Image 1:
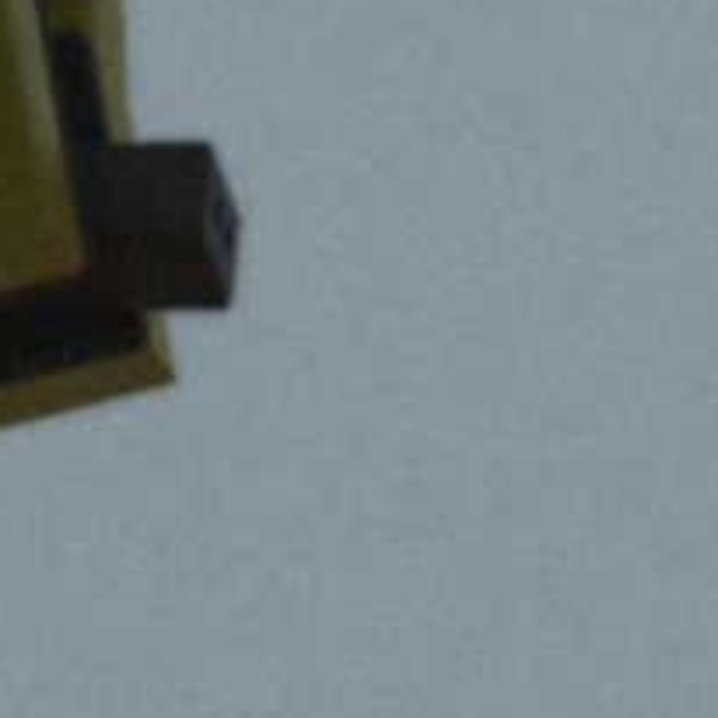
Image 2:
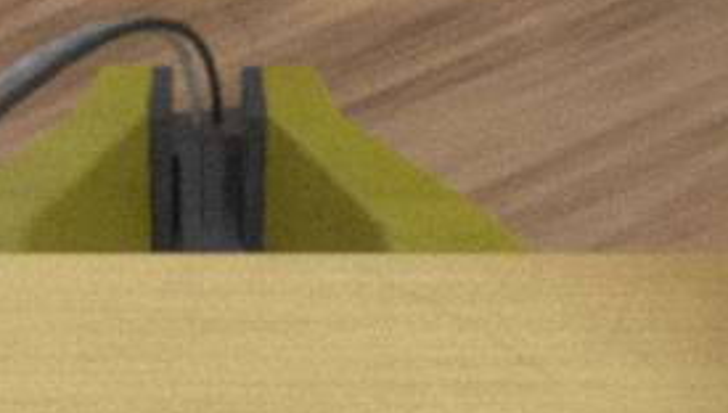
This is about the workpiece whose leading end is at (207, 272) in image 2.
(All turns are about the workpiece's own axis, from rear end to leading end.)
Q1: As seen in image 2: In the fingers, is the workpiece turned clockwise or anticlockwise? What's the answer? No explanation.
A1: anticlockwise
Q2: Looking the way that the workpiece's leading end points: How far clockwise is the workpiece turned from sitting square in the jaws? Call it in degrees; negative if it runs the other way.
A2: -11
